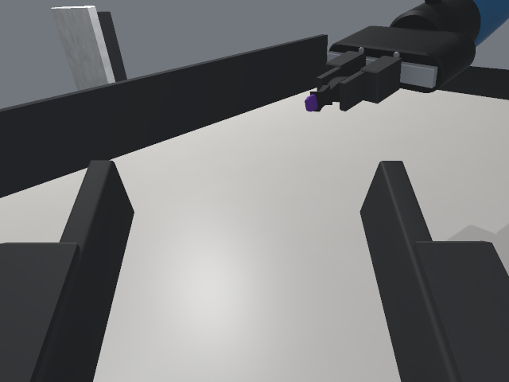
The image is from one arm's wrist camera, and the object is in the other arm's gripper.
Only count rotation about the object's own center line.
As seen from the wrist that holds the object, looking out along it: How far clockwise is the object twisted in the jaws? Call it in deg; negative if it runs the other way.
10

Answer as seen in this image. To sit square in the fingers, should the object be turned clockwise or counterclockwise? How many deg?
10° clockwise

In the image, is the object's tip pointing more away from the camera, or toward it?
toward

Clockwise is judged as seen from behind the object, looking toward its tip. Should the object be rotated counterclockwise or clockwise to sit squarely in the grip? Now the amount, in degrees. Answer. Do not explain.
10° counterclockwise
